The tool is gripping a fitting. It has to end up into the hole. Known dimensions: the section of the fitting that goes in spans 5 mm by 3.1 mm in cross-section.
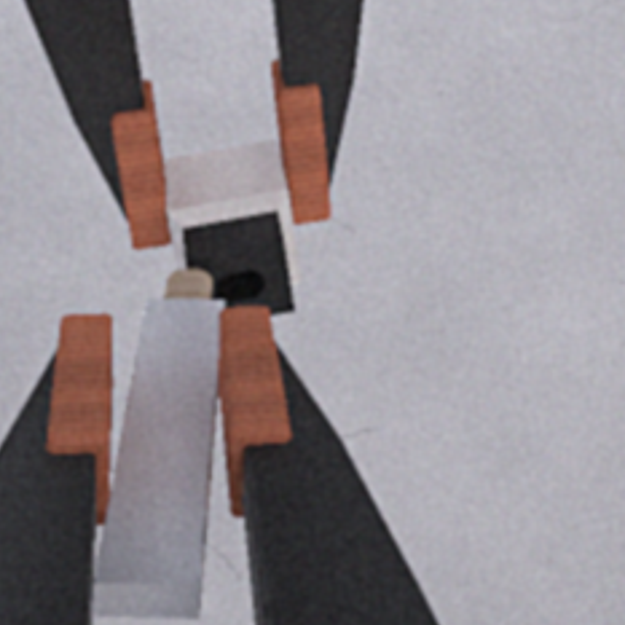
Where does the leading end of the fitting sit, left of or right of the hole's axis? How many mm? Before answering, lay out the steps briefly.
Tip at (189, 281), hole at (240, 286)
Gap along the axis ≈ 1.8 mm
Pushed straight in, it lands at (188, 272)
Its miss has a component of 50.2 px left
Scale that way ≈ 8.93 px/mm
Offset = 50.2 / 8.93 = 5.6 mm
Answer: left, 5.6 mm
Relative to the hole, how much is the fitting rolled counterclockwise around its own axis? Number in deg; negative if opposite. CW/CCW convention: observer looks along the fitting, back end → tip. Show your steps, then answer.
Across its tip, its midline runs from (167, 280) to (211, 282)
Matched to the hole, that would run from (167, 284) to (211, 278)
So it's rolled about 9° clockwise
Answer: -9
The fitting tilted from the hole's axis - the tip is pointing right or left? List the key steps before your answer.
Tip at (189, 281)
30 mm back along its center line: (163, 473)
If it were straight, that would be at (201, 464)
The difference has a component of 39.0 px left
At about 11.39 px/mm, that's 39.0 / 11.39 = 3.4 mm
Its back end leans asin(3.4 / 30) = 7° that way, so its tip points right
Answer: right
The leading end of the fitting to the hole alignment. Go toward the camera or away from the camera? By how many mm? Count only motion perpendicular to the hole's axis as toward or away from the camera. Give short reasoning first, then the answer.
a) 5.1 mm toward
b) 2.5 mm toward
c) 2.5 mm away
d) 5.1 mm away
Tip at (189, 281), hole at (240, 286)
Gap along the axis ≈ 1.8 mm
Pushed straight in, it lands at (188, 272)
Its miss has a component of 20.0 px toward the camera
Scale that way ≈ 8.03 px/mm
Offset = 20.0 / 8.03 = 2.5 mm
Answer: c
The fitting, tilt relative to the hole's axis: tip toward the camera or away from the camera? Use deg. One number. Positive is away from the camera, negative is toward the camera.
-1
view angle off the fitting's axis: 33 deg
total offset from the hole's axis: 6.2 mm
